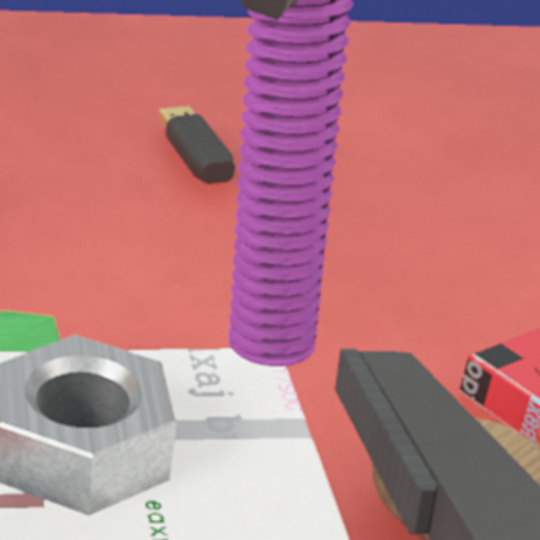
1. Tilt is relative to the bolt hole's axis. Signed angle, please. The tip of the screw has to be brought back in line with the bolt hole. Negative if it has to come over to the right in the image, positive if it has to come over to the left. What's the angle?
3.2°
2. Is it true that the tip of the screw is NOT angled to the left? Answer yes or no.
yes
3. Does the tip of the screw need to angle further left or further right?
Further left
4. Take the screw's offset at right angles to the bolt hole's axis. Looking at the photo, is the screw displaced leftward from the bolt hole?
No
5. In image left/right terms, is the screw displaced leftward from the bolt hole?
No
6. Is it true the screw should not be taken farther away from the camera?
Yes
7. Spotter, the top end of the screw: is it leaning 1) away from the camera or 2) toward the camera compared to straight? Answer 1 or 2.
1
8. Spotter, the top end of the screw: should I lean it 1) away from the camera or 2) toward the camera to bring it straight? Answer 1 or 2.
2
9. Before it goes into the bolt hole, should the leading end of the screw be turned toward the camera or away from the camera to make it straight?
away
